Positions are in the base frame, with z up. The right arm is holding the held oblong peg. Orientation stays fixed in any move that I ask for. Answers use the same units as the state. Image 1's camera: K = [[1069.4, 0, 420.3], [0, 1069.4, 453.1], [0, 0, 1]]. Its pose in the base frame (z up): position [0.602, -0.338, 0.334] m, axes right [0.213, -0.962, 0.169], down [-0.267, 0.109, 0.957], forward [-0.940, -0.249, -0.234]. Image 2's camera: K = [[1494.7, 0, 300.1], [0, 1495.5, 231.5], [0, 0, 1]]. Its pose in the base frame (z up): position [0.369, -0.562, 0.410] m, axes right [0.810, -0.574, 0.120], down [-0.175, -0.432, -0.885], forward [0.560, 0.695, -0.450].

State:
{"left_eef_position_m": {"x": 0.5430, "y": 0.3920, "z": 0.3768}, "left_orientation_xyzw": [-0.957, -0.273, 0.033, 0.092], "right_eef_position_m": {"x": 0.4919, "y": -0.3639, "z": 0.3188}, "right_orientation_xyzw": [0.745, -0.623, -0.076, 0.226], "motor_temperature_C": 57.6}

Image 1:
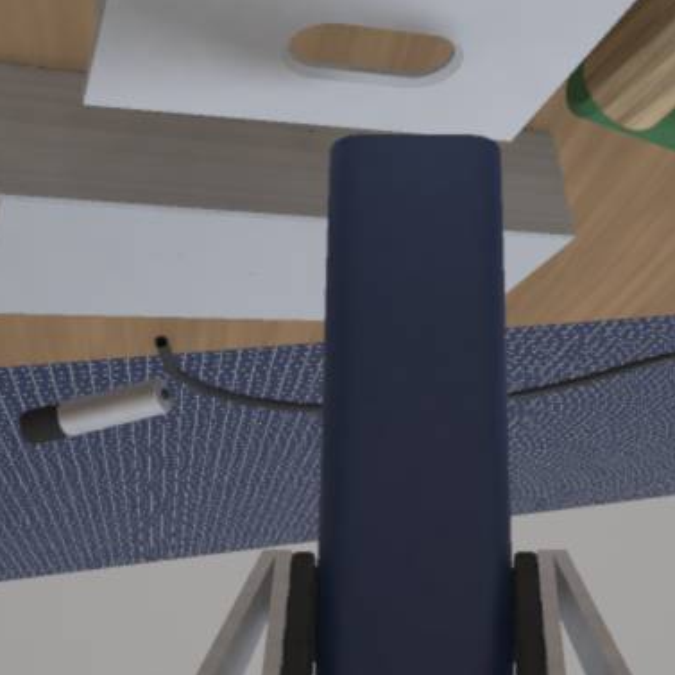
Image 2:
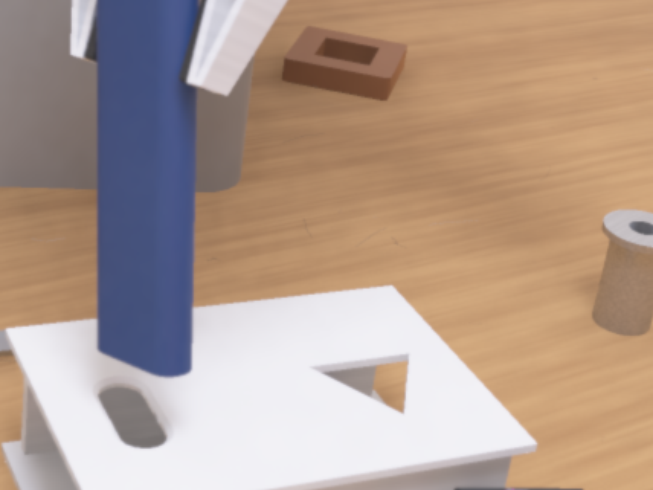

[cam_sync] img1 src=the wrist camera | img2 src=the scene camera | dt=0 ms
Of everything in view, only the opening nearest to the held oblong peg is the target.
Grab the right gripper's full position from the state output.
{"x": 0.4919, "y": -0.3639, "z": 0.3188}
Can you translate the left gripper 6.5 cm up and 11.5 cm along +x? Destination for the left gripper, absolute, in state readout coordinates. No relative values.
{"x": 0.6580, "y": 0.3920, "z": 0.4418}
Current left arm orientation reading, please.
[-0.957, -0.273, 0.033, 0.092]
